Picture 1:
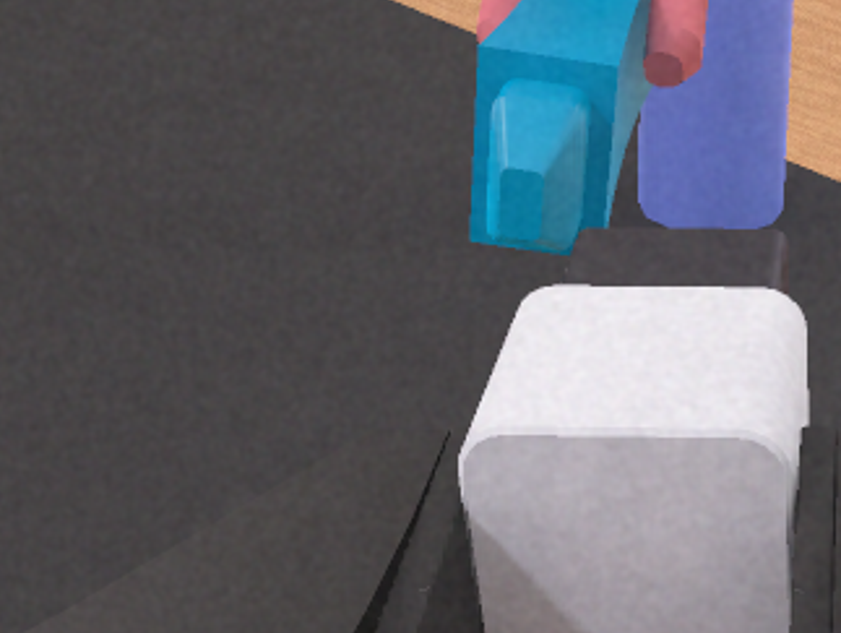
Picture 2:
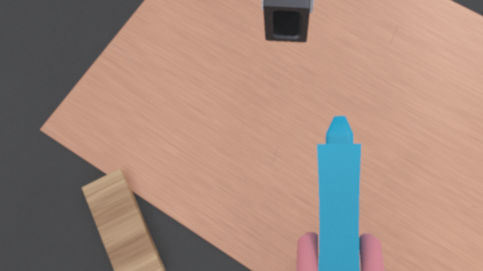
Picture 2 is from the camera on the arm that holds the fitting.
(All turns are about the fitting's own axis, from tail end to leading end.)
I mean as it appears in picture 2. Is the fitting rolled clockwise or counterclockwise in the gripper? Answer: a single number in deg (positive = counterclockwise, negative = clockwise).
6

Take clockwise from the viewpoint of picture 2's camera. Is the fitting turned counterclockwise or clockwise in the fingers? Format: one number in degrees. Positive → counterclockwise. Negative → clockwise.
6

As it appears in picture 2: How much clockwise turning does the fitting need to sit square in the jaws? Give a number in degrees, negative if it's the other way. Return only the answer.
6
